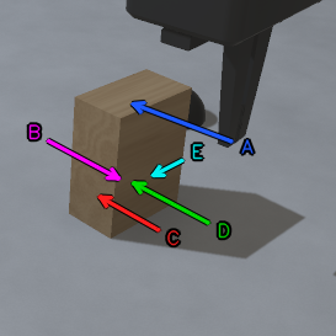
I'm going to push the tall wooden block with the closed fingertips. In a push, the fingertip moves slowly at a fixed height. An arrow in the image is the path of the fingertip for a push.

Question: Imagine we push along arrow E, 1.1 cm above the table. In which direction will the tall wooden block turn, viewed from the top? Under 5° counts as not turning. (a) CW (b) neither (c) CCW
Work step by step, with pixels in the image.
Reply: The push goes from [182, 160] to [153, 175].
In the image, it goes mostly left.
The center of mass is at [128, 152]. Projected to the push's height, it's at [125, 189].
The push's line passes through the center of mass.
Pushing left, through the center of mass, slides it with almost no turn.
Answer: b
